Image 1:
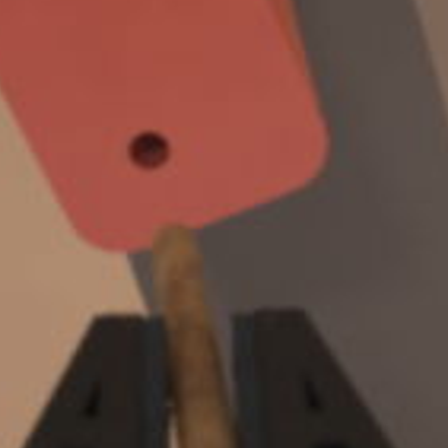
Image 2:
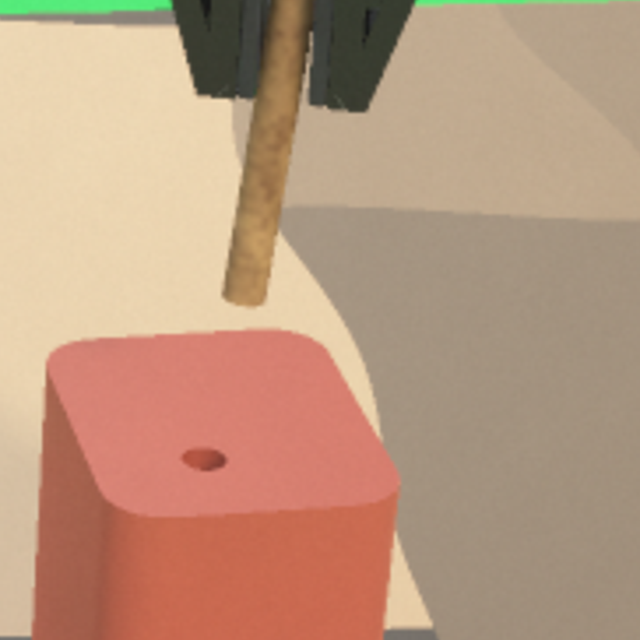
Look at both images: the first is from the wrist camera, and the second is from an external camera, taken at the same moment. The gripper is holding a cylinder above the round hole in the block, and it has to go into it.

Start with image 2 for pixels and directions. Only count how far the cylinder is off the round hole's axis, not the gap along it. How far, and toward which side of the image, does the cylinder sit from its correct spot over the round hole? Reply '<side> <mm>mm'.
right 2.6mm

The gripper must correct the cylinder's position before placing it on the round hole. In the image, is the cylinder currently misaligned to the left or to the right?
To the right

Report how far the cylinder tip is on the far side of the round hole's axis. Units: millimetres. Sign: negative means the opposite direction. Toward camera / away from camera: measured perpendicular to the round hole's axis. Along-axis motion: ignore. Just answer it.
-0.5

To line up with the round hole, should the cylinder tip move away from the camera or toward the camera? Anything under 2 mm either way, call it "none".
none

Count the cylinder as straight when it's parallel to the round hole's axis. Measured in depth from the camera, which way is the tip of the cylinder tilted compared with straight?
Toward the camera
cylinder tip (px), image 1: (174, 243)
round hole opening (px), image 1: (149, 151)
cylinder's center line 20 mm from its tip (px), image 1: (192, 354)
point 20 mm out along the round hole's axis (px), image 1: (146, 248)
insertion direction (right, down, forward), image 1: [0.01, -0.28, 0.96]
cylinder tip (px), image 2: (243, 298)
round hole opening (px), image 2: (204, 459)
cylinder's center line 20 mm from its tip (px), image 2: (275, 110)
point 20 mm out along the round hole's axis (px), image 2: (217, 286)
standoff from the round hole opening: 19.1 mm
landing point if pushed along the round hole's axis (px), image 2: (230, 463)
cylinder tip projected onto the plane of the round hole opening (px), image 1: (173, 151)

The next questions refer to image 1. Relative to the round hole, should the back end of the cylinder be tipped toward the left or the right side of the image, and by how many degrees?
Toward the left side, 3.8 degrees

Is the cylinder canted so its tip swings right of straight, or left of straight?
Left
